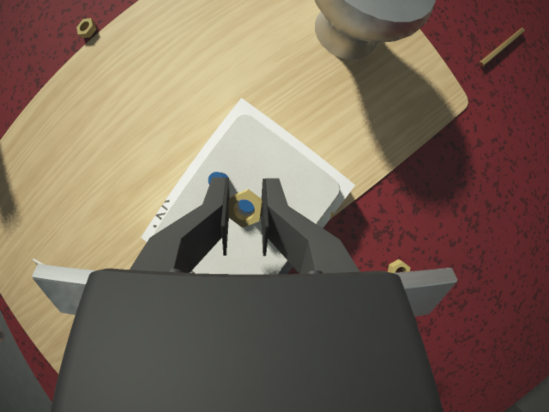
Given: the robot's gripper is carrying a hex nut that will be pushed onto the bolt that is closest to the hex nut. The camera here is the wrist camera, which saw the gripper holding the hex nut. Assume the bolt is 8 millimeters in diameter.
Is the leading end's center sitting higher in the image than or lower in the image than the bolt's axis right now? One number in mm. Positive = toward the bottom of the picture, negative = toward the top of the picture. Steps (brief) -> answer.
Leading end at (246, 206), bolt at (247, 204)
Gap along the axis ≈ 10.6 mm
Pushed straight on, it lands at (247, 204)
Its miss has a component of 0.2 px toward the bottom of the picture
Scale that way ≈ 2.23 px/mm
Offset = 0.2 / 2.23 = 0.1 mm
Answer: 0.1
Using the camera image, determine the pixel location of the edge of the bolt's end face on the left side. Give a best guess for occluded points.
(239, 204)
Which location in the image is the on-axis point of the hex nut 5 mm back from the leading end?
(244, 208)
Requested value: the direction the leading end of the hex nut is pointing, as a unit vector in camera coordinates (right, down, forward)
[0.04, -0.20, 0.98]
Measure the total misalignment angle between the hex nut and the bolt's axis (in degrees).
9
